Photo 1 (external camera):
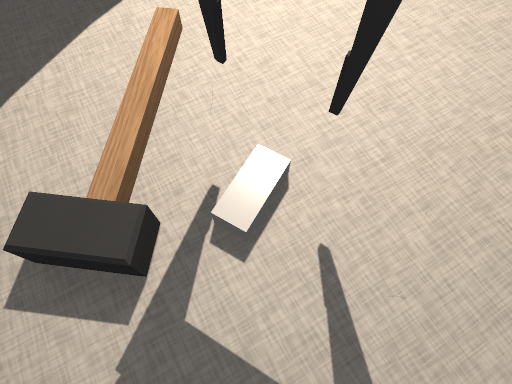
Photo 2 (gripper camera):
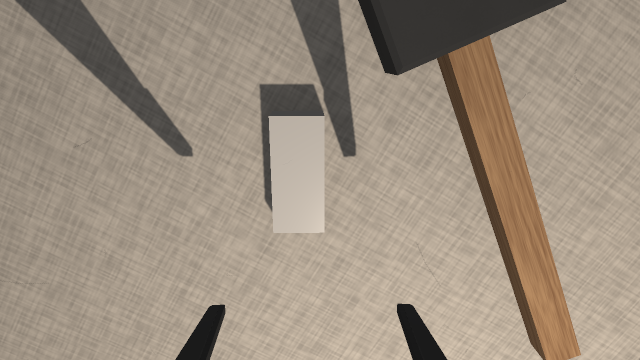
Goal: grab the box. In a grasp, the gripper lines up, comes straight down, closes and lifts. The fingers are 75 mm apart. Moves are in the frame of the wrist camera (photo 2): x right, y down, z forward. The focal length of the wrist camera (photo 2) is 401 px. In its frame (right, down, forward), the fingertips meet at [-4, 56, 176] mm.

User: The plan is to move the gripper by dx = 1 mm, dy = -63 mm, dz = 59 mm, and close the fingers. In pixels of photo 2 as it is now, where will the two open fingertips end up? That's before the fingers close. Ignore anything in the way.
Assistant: [251, 167] and [379, 168]

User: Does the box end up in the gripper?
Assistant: Yes.

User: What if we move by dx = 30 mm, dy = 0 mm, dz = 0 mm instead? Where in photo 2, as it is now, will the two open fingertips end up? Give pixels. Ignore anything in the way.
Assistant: [294, 308] and [465, 307]

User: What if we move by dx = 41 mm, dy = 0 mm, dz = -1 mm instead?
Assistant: [318, 309] and [490, 308]

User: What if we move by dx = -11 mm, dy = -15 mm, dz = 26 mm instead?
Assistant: [216, 261] and [365, 260]

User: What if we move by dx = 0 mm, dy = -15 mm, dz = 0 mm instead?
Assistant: [225, 274] and [396, 273]

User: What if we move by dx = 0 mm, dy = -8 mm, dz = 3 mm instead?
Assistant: [226, 289] and [395, 288]

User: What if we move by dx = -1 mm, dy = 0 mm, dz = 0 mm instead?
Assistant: [222, 308] and [393, 307]
